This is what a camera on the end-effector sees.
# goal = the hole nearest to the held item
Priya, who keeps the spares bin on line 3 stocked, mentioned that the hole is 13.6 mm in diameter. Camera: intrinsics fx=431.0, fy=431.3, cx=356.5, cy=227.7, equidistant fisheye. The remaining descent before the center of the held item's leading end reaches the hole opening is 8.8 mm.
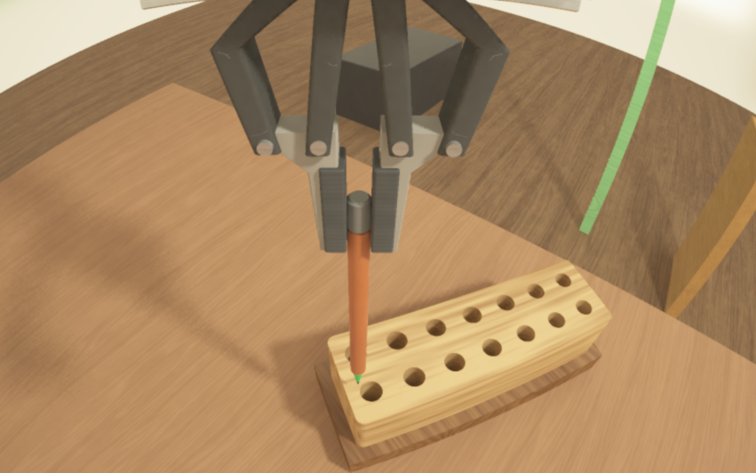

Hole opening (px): (371, 391)
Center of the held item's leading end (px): (357, 383)
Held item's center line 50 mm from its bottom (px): (358, 339)
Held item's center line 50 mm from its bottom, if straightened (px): (358, 339)
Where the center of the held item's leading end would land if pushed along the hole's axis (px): (357, 389)
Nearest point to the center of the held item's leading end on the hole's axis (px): (371, 385)
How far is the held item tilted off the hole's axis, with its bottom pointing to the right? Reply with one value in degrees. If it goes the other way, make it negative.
0
